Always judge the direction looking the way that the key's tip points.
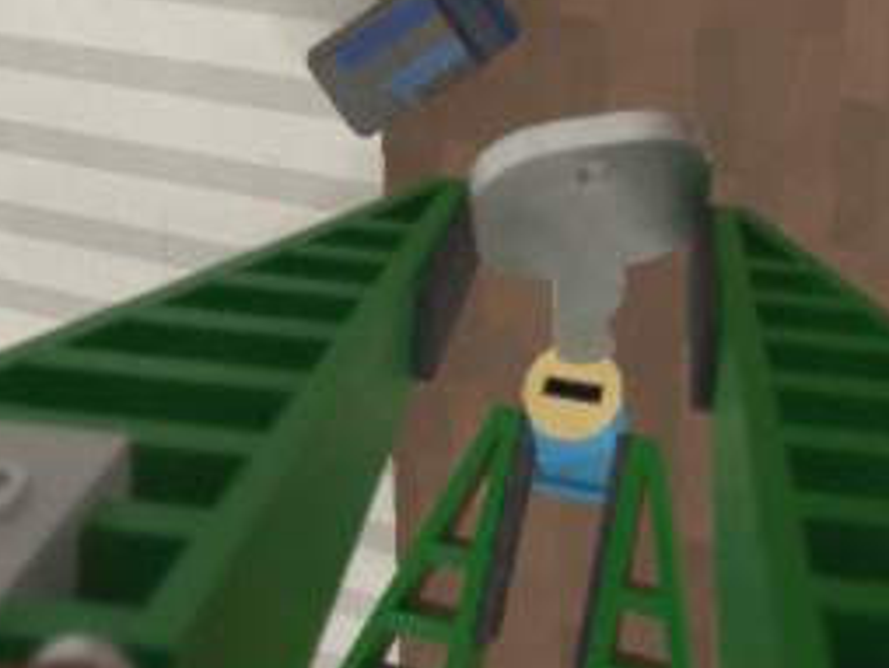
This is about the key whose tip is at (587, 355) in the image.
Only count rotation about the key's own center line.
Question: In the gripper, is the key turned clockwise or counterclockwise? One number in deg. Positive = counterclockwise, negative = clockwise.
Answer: 16
